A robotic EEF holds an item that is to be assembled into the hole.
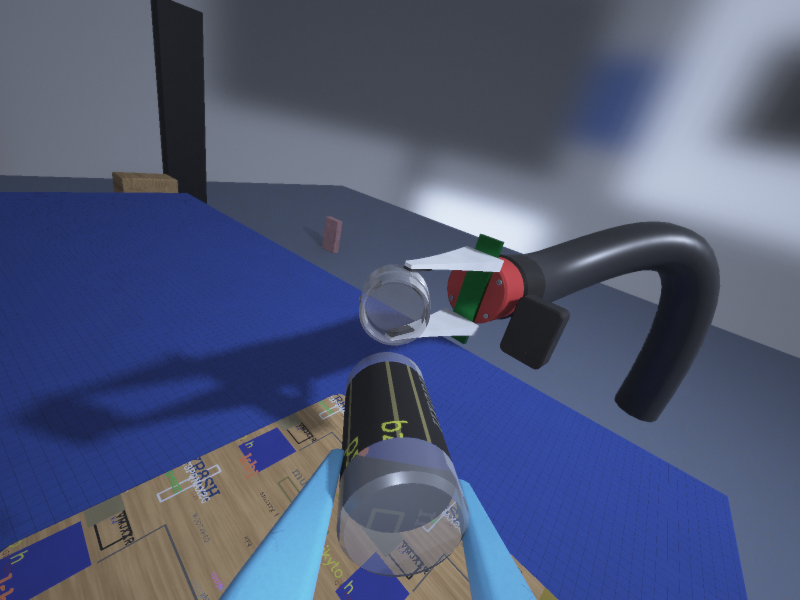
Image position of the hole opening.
(394, 313)
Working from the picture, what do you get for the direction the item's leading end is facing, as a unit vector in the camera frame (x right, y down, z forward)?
[-0.11, -0.29, 0.95]
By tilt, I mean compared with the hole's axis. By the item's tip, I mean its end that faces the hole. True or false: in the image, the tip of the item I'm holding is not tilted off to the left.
False
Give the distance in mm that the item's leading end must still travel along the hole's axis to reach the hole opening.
65.2 mm
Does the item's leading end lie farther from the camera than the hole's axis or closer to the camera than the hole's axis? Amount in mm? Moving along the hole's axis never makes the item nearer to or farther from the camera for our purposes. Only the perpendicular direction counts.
farther, 10.5 mm
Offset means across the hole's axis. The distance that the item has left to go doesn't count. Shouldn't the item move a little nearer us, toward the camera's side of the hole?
Yes
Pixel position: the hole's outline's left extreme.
(363, 312)
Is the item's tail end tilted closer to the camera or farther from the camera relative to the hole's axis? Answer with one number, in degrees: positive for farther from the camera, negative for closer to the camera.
-4
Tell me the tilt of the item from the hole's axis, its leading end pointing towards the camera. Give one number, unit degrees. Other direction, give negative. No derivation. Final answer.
-4
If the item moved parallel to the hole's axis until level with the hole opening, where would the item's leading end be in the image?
(388, 328)
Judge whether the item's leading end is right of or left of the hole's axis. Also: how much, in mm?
left, 3.2 mm
